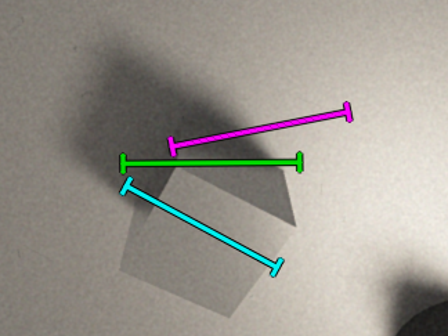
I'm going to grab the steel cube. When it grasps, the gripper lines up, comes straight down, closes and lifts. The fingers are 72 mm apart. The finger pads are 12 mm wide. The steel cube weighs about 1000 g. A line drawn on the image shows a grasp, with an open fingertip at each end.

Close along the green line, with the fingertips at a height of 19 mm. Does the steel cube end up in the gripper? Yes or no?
No
